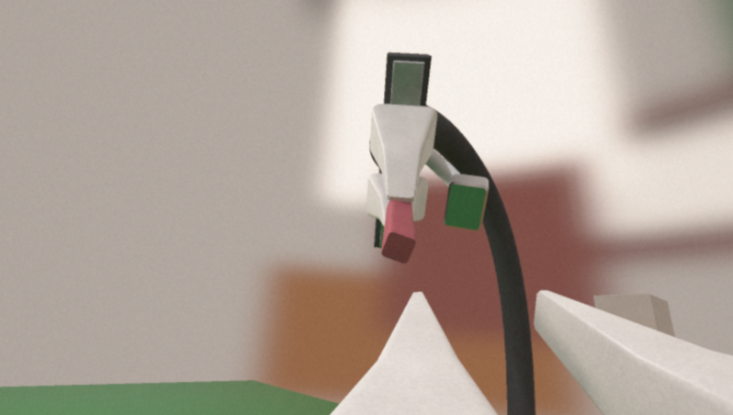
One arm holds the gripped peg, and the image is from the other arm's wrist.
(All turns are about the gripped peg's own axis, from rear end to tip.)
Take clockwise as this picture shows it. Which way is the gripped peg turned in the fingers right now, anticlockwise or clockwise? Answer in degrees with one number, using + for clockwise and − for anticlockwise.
16

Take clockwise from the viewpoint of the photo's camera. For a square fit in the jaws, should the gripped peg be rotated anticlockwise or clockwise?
Anticlockwise

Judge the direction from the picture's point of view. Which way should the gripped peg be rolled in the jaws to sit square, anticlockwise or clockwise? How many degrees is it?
Anticlockwise, 16 deg
